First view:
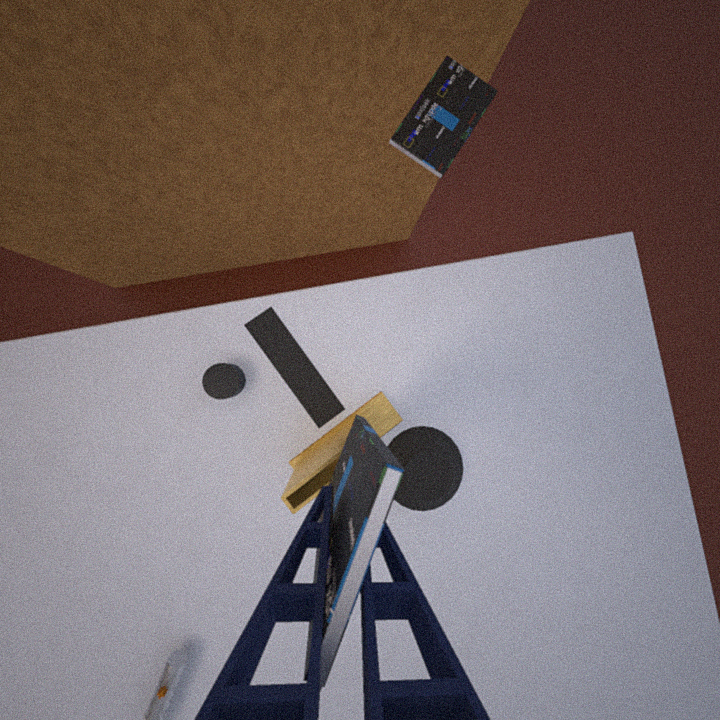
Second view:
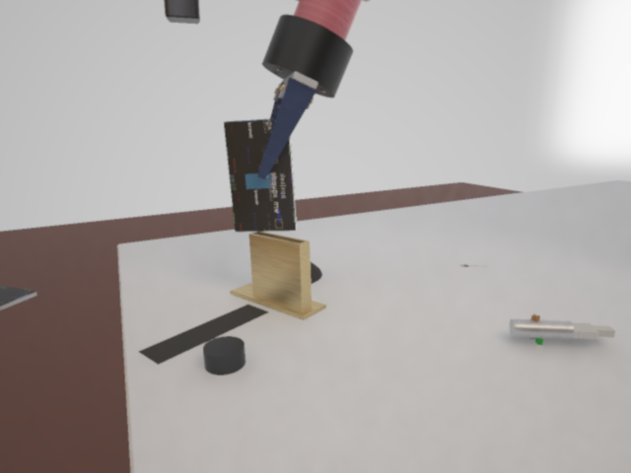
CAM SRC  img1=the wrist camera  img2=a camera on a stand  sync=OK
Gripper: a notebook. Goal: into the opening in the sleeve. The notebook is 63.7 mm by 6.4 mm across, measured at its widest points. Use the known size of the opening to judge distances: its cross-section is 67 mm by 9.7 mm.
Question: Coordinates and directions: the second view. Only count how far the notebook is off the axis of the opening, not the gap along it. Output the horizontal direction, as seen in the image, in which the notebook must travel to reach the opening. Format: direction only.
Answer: right

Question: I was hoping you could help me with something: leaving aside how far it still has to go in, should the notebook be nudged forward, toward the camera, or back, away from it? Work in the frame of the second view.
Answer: forward

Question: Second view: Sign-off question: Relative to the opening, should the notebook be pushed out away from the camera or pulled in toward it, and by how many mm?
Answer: In toward the camera, 8 mm

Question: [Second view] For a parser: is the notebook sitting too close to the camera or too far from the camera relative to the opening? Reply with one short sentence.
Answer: It is too far from the camera.

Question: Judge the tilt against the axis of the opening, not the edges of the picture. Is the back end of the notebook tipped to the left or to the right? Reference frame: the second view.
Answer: left

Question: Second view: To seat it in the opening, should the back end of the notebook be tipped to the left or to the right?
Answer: right
